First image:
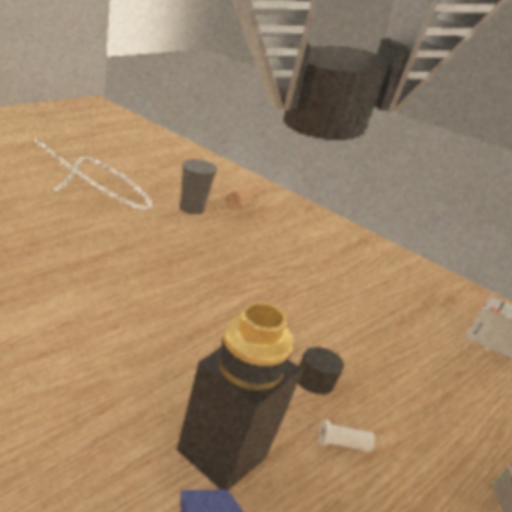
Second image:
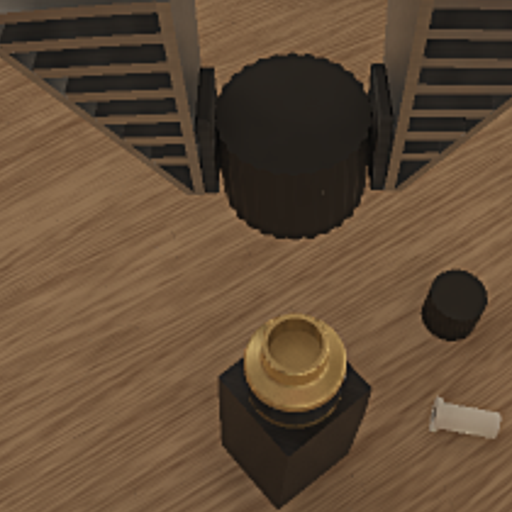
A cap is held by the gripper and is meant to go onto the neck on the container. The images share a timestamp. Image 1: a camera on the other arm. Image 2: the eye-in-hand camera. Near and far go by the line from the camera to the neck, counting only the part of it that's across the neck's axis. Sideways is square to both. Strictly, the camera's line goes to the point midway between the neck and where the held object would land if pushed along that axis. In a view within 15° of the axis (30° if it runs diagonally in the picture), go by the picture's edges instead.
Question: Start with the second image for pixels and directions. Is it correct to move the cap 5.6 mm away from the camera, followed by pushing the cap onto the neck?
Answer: Yes. It's already straight, so go ahead.
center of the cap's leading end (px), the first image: (323, 123)
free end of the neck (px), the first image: (264, 315)
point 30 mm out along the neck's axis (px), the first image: (279, 261)
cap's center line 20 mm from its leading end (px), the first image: (342, 59)
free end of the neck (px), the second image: (295, 343)
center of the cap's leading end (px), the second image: (294, 179)
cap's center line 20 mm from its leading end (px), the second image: (293, 111)
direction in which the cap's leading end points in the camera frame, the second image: [0.04, 0.50, 0.87]
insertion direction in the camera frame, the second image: [0.03, 0.51, 0.86]
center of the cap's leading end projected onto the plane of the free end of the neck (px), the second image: (293, 361)
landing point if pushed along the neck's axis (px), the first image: (266, 323)
